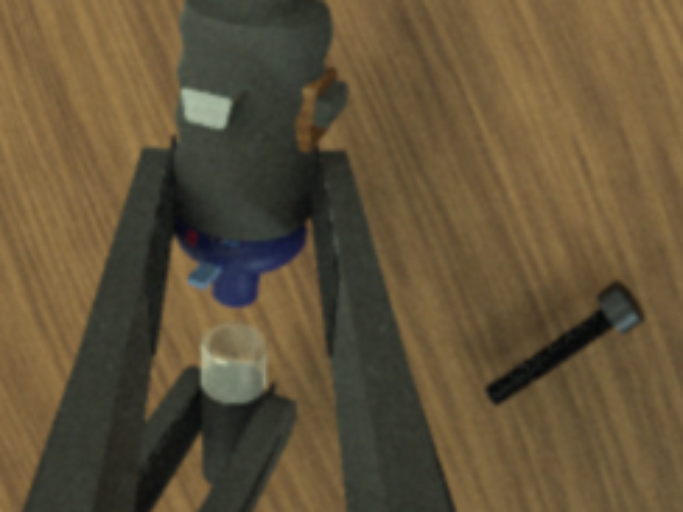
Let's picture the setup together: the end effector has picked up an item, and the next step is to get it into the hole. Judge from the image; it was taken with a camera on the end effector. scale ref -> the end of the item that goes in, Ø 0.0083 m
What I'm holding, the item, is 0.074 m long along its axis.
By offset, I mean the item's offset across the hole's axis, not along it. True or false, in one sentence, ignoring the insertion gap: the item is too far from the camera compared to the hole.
False, it is not too far from the camera.
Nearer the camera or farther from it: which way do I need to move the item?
Farther from it.
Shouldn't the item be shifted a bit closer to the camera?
No
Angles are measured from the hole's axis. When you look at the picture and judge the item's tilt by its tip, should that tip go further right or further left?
The tip should go further right.
